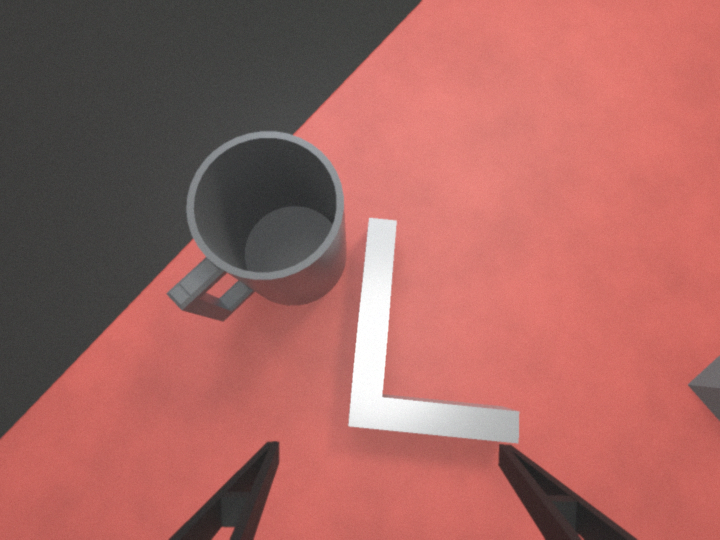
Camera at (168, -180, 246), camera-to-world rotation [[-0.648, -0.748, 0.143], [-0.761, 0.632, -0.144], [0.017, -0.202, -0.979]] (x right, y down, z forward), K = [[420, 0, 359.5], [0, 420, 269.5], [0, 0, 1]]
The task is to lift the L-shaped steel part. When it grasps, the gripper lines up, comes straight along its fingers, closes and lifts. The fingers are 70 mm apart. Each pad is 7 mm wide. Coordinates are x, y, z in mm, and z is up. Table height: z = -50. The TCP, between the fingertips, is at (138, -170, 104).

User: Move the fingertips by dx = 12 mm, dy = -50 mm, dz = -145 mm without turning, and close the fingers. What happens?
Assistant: A finger hits the L-shaped steel part on the way in.
